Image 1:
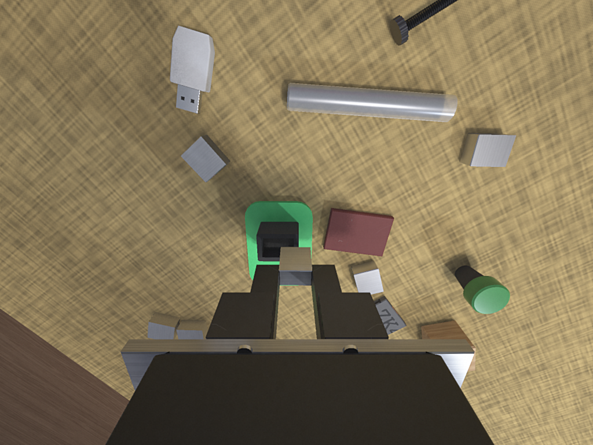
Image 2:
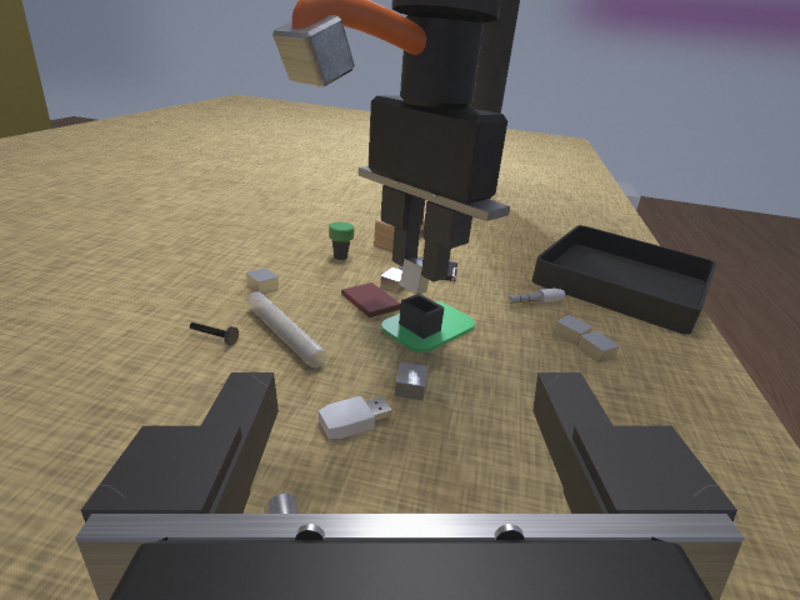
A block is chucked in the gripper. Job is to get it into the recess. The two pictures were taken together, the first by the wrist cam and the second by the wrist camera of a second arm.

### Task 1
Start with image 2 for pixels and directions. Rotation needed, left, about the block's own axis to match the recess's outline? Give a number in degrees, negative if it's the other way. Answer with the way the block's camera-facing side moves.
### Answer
0

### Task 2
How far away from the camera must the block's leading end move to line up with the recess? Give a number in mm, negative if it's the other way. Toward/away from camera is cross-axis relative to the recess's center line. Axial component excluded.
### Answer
-7.2

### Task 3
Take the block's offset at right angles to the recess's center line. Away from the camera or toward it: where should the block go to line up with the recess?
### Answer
Toward it

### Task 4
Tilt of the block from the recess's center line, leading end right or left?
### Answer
left

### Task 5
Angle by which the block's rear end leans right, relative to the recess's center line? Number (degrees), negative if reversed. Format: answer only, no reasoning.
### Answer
6

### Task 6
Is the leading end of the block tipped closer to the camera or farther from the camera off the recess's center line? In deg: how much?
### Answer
closer, 7°

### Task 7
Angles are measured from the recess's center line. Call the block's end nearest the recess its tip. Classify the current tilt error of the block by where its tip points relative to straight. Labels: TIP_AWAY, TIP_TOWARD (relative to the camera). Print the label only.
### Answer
TIP_TOWARD
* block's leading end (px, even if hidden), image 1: x=295, y=253
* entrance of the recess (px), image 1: x=277, y=248
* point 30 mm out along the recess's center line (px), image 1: x=273, y=276
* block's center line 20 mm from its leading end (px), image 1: x=295, y=278
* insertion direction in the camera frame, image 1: [0.02, -0.41, 0.91]
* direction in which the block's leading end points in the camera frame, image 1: [0.02, -0.54, 0.84]
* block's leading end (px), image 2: x=412, y=289
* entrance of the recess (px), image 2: x=422, y=304
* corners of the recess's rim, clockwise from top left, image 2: x=406, y=301, x=419, y=296, x=439, y=307, x=426, y=312
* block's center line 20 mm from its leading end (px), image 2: x=418, y=262
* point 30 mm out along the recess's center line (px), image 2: x=427, y=265
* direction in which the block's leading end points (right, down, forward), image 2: [-0.20, 0.91, 0.37]
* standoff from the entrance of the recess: 7.0 mm
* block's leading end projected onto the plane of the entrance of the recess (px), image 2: x=411, y=297
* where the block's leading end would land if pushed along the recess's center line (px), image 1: x=295, y=248

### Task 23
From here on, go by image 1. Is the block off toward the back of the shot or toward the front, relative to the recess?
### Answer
Toward the front

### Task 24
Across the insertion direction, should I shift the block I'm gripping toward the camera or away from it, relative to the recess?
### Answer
I should shift it away from the camera.
